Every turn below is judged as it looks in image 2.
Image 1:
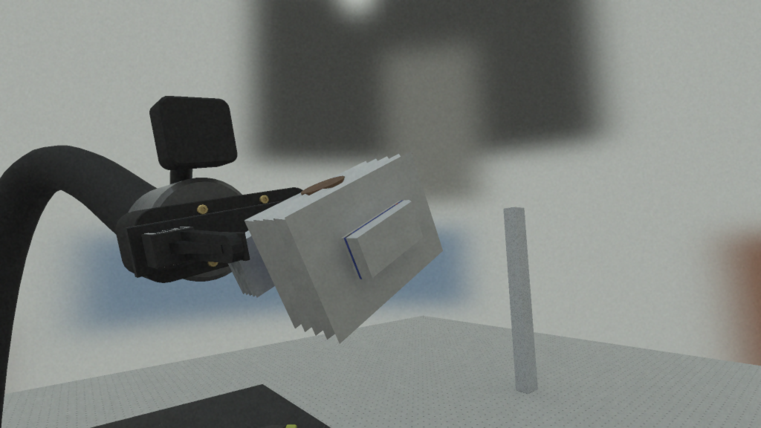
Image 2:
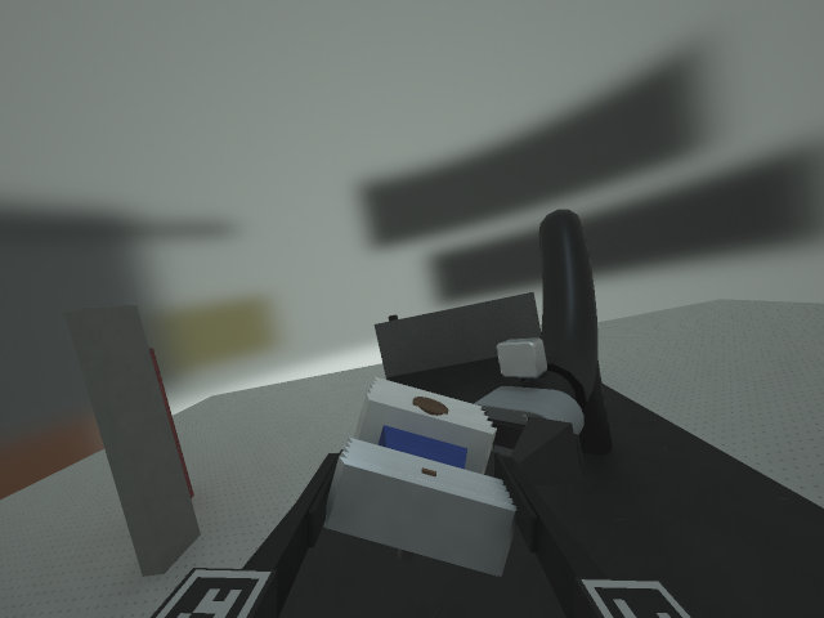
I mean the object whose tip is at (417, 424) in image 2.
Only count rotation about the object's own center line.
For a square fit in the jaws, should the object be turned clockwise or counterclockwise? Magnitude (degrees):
15° counterclockwise

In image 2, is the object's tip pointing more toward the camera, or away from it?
Away
